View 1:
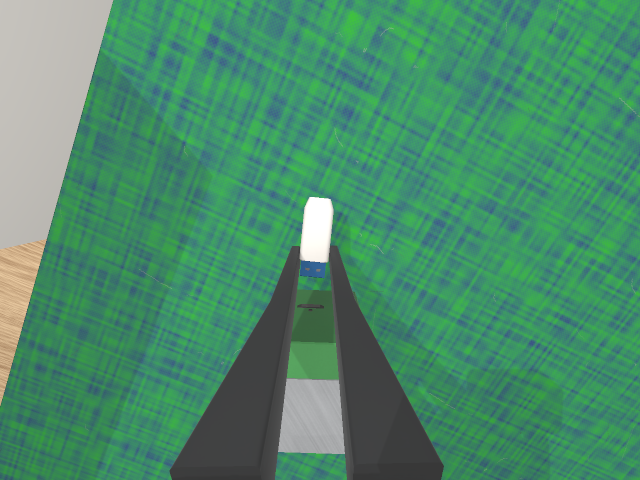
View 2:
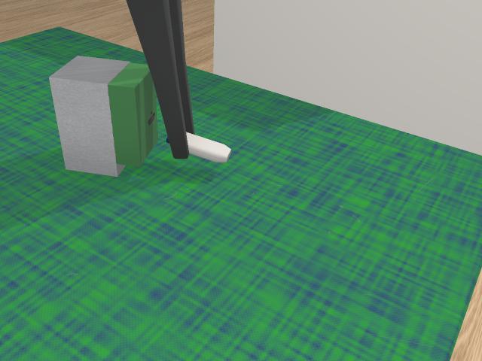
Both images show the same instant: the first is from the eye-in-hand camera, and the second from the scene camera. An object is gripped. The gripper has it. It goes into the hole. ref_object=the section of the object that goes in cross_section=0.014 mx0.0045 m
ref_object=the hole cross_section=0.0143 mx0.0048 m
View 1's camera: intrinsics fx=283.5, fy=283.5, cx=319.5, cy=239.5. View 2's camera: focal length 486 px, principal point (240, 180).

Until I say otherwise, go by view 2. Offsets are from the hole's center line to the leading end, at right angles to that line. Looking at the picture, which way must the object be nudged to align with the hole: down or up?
Up
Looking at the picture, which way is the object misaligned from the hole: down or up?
Down
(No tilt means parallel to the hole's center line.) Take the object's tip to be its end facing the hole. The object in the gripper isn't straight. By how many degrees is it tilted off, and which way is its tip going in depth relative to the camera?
2°, tip toward the camera
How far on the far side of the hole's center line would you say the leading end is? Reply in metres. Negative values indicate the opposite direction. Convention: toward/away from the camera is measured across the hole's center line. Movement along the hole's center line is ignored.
0.006
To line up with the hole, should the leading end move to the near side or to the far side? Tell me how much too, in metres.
Near side, 0.006 m
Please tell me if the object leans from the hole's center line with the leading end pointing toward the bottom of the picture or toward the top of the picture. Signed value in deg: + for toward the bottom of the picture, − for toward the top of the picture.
-10
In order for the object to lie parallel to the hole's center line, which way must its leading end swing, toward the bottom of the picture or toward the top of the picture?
Down
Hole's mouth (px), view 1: (310, 306)
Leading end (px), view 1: (312, 276)
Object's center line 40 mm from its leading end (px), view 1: (319, 206)
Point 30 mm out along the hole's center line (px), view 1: (312, 251)
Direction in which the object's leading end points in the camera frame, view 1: [-0.10, 0.99, 0.04]
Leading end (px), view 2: (169, 136)
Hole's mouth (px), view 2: (151, 119)
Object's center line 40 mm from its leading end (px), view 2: (222, 154)
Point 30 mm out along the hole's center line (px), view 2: (193, 124)
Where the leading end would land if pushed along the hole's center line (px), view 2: (152, 134)
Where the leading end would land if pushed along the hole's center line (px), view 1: (311, 297)
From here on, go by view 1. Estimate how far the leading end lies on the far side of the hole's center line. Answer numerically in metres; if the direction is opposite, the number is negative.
0.012
